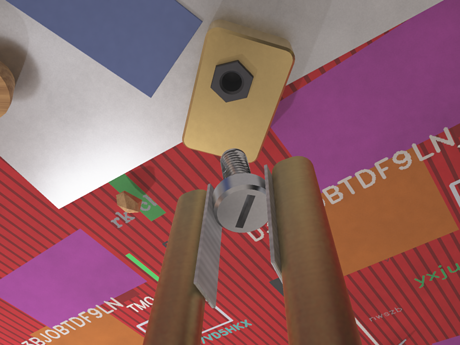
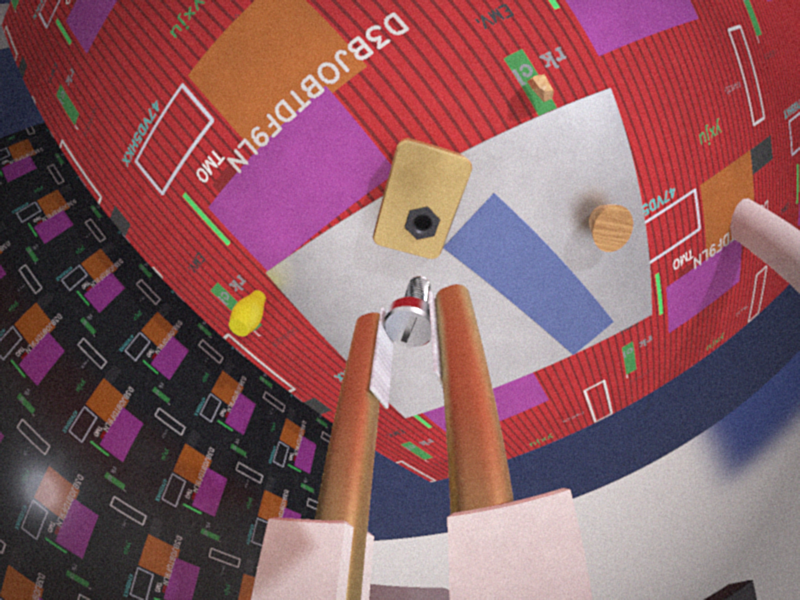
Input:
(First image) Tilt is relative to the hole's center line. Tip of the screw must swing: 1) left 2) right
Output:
2

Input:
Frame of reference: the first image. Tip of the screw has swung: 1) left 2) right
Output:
1

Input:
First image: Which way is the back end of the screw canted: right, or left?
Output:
It's canted right.

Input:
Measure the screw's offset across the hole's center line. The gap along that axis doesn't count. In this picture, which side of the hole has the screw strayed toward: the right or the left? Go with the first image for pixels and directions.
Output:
It has strayed toward the right.
